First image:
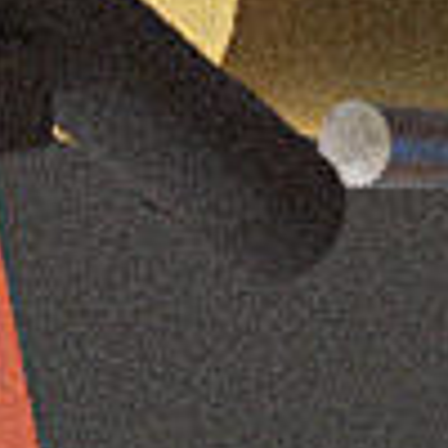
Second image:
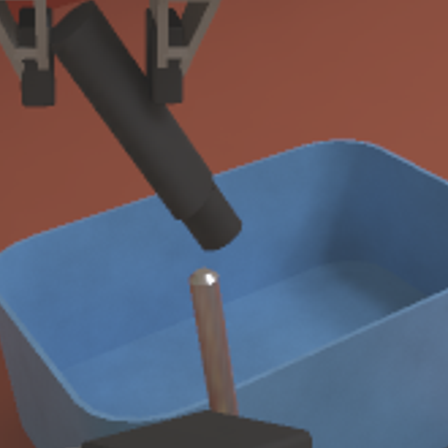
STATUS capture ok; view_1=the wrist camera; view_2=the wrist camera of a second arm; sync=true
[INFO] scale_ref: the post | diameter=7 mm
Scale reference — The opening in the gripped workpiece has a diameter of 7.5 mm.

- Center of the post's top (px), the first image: (342, 142)
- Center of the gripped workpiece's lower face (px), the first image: (284, 217)
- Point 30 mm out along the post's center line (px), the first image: (108, 128)
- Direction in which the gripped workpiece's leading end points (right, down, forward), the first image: [0.51, 0.53, 0.68]
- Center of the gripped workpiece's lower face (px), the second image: (222, 235)
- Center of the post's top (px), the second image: (202, 272)
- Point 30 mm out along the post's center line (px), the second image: (184, 158)
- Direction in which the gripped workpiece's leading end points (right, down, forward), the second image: [0.42, 0.76, 0.49]
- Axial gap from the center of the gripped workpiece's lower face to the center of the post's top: 8 mm
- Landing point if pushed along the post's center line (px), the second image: (226, 266)
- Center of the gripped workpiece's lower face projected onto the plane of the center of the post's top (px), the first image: (342, 217)

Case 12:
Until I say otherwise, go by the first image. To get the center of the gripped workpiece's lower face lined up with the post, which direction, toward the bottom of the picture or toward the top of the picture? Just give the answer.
Up

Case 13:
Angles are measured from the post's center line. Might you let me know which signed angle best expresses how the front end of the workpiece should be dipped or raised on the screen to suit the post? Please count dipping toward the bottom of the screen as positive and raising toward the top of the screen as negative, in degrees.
-23.3°

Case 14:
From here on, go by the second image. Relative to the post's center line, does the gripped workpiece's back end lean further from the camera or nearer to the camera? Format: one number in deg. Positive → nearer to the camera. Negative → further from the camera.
2.4

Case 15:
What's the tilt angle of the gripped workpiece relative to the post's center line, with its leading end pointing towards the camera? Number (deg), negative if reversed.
-2.4
